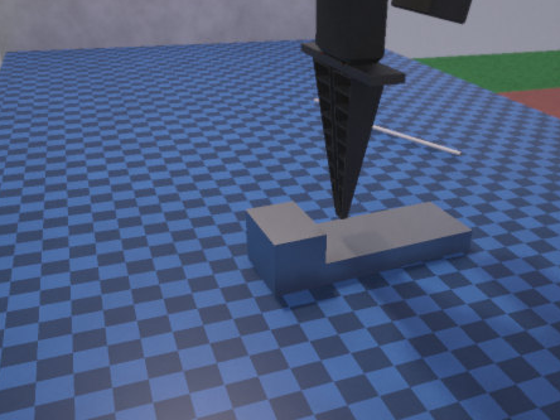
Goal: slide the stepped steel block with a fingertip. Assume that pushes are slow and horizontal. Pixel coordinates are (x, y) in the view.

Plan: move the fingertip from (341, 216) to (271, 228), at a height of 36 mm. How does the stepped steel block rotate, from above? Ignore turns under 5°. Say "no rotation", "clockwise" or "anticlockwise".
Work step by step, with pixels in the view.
In the view, it goes mostly left.
The center of mass is at (345, 242). Projected to the push's height, it's at (346, 215).
The push's line passes through the center of mass.
Pushing left, through the center of mass, slides it with almost no turn.
Answer: no rotation
